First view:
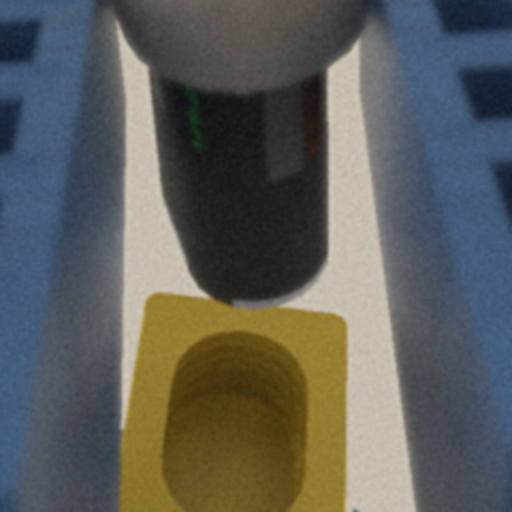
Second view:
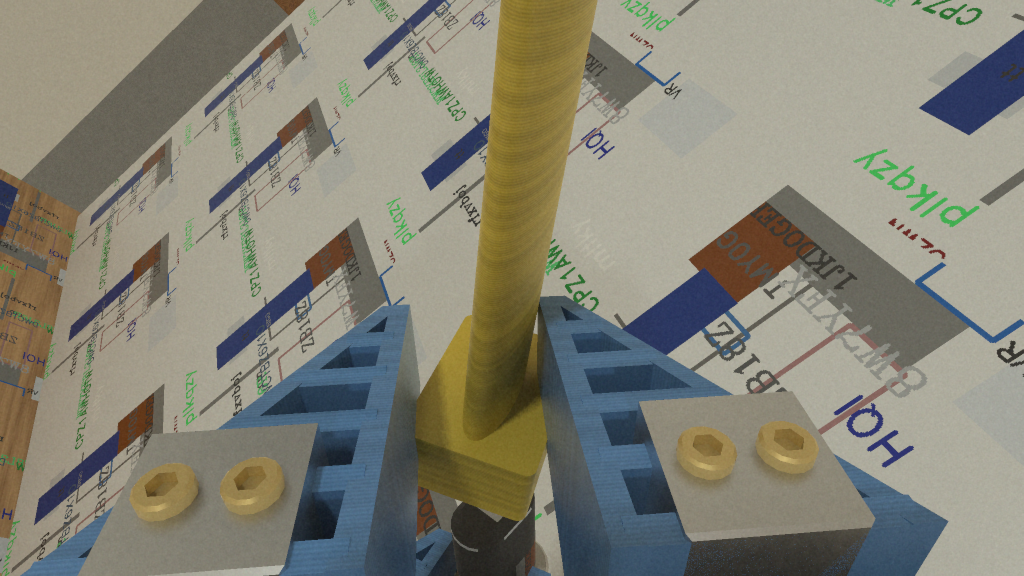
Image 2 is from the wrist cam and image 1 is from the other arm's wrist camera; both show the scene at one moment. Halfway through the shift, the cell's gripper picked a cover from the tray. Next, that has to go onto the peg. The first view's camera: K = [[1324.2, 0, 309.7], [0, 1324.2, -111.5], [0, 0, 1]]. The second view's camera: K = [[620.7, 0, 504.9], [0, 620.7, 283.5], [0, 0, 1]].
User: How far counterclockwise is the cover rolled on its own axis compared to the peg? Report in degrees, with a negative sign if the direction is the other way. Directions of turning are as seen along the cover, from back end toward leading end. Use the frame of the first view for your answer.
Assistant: 22.3
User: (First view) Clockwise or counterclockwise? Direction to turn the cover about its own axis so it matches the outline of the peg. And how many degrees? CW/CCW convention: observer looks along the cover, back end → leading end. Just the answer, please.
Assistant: 22.3° clockwise
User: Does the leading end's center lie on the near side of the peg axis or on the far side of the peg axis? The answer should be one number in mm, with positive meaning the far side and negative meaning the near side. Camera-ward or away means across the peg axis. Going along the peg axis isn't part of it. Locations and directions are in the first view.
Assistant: -2
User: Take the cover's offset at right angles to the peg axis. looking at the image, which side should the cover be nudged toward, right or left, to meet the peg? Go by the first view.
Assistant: right
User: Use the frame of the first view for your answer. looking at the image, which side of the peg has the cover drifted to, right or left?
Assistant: left
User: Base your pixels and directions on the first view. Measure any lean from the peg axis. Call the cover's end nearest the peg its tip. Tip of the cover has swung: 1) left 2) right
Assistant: 2
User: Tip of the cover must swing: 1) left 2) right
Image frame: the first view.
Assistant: 1
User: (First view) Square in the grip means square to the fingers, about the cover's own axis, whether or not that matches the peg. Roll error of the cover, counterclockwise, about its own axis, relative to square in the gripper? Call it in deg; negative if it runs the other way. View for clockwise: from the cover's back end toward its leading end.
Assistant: -22.5
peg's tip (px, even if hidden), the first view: (243, 231)
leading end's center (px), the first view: (237, 423)
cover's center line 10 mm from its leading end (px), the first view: (226, 481)
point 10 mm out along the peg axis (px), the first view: (248, 302)
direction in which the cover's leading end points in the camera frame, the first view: [0.14, -0.83, -0.54]
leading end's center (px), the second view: (489, 432)
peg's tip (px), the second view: (492, 502)
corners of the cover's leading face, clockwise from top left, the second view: (463, 359), (567, 392), (523, 524), (398, 479)
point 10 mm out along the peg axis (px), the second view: (490, 472)
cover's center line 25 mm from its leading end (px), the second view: (503, 336)
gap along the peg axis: 26 mm
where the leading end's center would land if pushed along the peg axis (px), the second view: (495, 514)
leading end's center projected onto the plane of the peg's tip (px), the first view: (224, 254)
